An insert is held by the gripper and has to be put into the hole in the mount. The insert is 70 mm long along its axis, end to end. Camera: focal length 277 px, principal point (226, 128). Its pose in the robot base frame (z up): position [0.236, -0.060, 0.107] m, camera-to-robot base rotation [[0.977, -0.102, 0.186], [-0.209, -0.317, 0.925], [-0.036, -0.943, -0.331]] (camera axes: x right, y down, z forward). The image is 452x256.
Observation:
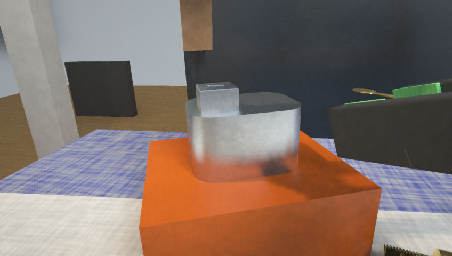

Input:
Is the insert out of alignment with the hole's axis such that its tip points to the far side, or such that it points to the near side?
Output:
far side

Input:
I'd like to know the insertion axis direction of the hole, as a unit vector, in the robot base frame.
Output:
[0.00, 0.00, -1.00]

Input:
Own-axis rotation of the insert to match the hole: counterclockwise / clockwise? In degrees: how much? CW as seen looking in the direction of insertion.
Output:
Hard to tell from this view: somewhere between 4° clockwise and 31° counterclockwise. A closer look or another angle would help.

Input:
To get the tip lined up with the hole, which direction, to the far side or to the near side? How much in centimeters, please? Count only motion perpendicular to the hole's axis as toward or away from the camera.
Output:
Hard to tell from this view: probably between 1.20 cm to the near side and 0.10 cm to the near side. A closer look or another angle would help.

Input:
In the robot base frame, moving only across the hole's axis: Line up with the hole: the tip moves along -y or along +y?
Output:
-y

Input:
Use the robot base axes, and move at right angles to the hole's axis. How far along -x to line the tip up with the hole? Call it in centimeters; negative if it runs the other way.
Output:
-0.73

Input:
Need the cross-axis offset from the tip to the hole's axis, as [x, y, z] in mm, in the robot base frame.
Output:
[7.3, -6.2, 0.0]

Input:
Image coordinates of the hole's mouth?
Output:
(216, 85)

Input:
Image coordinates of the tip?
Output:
(198, 75)

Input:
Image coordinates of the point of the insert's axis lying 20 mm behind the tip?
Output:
(196, 35)

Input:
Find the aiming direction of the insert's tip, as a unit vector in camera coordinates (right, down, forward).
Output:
[-0.03, 0.73, 0.68]

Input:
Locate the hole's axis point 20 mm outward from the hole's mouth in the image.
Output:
(213, 41)

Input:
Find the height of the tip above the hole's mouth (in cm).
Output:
0.45

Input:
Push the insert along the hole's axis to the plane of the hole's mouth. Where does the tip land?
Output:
(199, 84)
